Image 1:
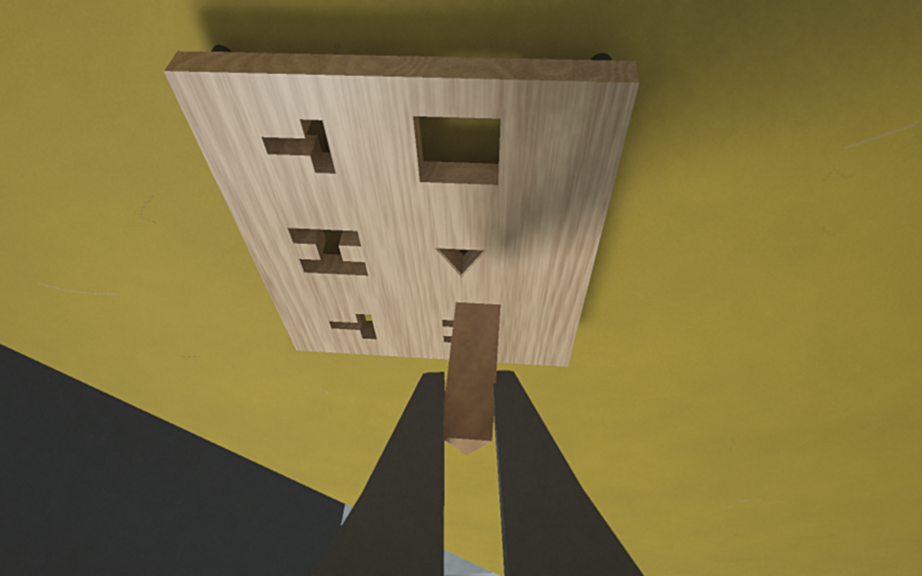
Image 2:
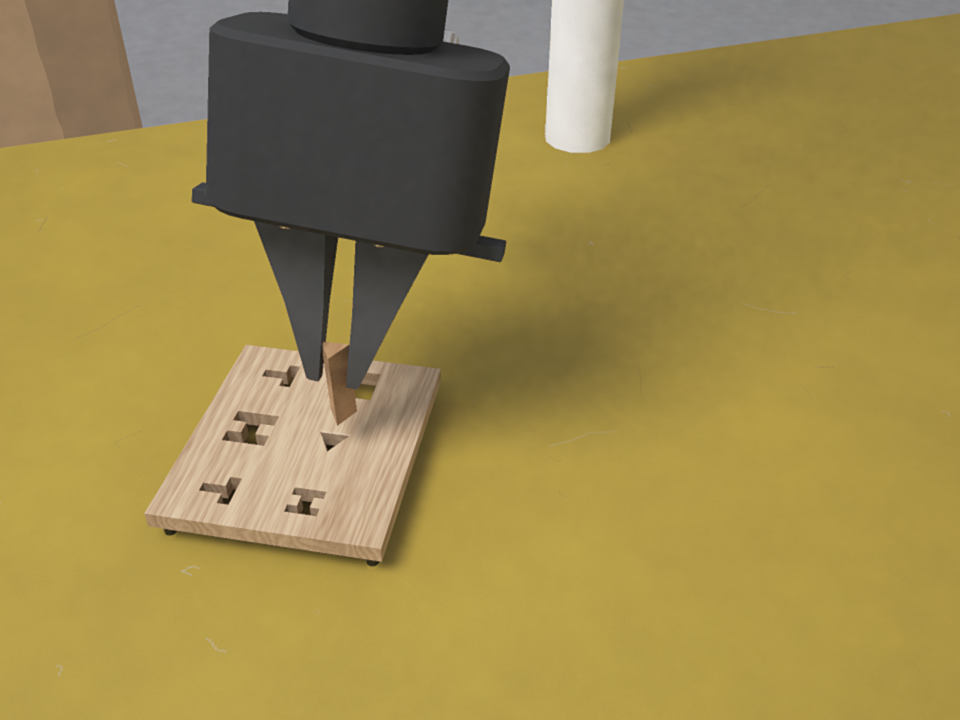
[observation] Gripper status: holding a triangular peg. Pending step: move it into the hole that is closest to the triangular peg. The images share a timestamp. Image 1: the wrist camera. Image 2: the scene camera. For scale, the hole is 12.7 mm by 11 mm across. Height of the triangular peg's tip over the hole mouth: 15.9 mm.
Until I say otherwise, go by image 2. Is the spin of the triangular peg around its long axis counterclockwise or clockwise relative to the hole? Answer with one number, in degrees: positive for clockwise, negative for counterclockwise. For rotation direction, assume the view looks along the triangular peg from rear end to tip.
-1
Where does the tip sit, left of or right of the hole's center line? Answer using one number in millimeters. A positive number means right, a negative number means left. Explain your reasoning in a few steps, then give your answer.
Tip at [341, 415], hole at [332, 439]
Gap along the axis ≈ 15.9 mm
Pushed straight in, it lands at [344, 442]
Its miss has a component of 11.5 px right
Scale that way ≈ 2.37 px/mm
Offset = 11.5 / 2.37 = 4.9 mm
Answer: 4.9
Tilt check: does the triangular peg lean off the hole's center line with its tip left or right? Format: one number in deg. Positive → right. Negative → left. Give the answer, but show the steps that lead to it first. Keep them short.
Tip at [341, 415]
30 mm back along its center line: [334, 360]
If it were straight, that would be at [335, 358]
The difference has a component of 1.5 px left
At about 2.56 px/mm, that's 1.5 / 2.56 = 0.6 mm
Its rear end leans asin(0.6 / 30) = 1° that way, so its tip points right
Answer: 1
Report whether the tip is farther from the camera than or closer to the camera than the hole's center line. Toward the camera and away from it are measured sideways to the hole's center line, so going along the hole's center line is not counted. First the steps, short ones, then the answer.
Image 2: tip at [341, 415], hole at [332, 439]
Image 1: tip at [478, 310], hole at [461, 259]
Let g be the gap along the axis, d the offset away from image 2's camera, and s the offset to the right in image 2
s ≈ 4.8 mm
In image 2 it looks 9.3 mm out along the axis: 0.73 g + 0.68 d - 0.01 s = 9.3
In image 1 it looks 12.7 mm out along the axis: 0.77 g - 0.58 d - 0.28 s = 12.7
Solving: g = 15.8 mm, d = -3.2 mm
Answer: closer
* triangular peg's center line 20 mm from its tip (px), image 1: [472, 380]
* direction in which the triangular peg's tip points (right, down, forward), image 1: [0.10, -0.82, 0.57]
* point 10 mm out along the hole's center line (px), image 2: [330, 421]
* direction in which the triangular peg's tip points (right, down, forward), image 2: [0.00, 0.77, 0.64]
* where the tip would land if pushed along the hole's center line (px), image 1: [482, 263]
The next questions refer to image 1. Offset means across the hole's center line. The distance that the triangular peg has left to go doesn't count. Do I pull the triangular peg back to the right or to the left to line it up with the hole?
left
